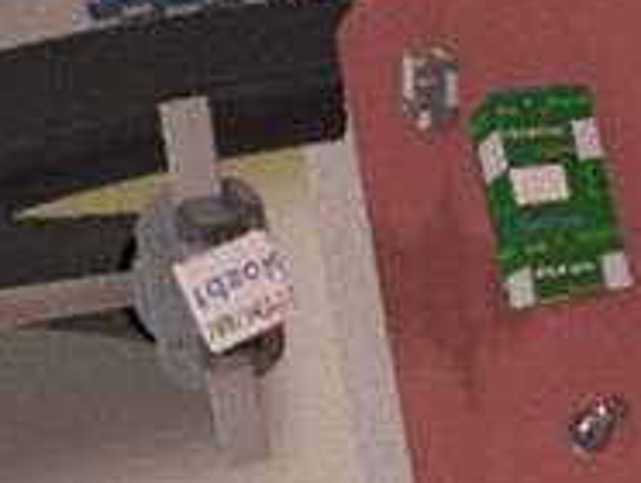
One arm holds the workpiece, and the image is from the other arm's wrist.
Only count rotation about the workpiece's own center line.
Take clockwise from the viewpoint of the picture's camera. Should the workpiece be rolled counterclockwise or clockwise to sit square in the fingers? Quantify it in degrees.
13.0 degrees clockwise

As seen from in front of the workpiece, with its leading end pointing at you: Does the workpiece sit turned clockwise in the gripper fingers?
No

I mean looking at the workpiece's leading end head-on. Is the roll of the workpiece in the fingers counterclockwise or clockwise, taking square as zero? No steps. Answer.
Counterclockwise

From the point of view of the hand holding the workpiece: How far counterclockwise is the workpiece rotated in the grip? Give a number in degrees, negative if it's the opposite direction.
-13.0
